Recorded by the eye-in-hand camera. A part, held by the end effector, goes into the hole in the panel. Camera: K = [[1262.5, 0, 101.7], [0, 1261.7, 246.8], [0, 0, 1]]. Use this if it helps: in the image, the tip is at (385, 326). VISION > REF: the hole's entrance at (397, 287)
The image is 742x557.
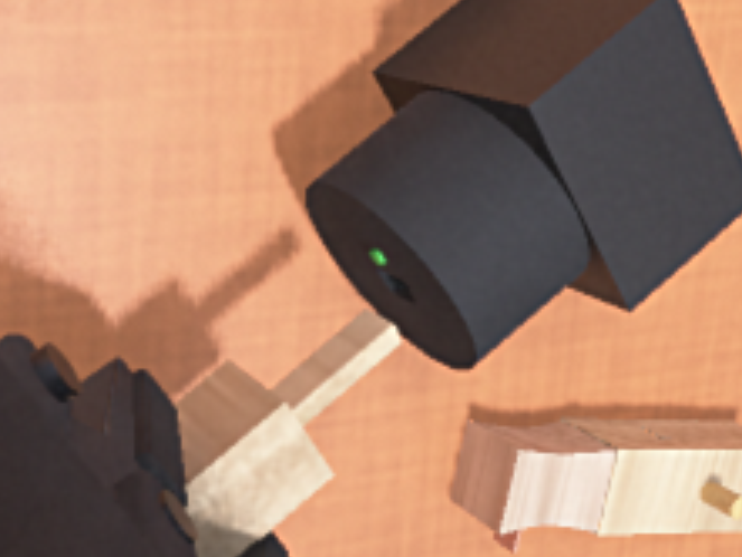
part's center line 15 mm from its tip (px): (280, 415)
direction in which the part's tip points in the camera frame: [0.77, -0.62, 0.13]
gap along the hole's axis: 5.2 mm
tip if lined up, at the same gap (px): (363, 316)
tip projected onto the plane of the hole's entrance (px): (420, 296)

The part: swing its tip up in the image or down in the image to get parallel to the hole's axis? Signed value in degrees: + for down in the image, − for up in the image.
0

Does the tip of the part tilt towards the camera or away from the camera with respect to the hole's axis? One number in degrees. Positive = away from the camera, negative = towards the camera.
0

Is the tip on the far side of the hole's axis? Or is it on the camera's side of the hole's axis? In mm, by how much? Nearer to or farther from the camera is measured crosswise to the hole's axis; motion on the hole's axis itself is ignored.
4.3 mm to the camera's side

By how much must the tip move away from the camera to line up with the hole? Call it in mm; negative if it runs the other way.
4.3

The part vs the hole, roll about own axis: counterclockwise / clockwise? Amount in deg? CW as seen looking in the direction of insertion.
Hard to tell from this view: probably between 12 degrees clockwise and 18 degrees counterclockwise. I'd look again from closer, or from another side.
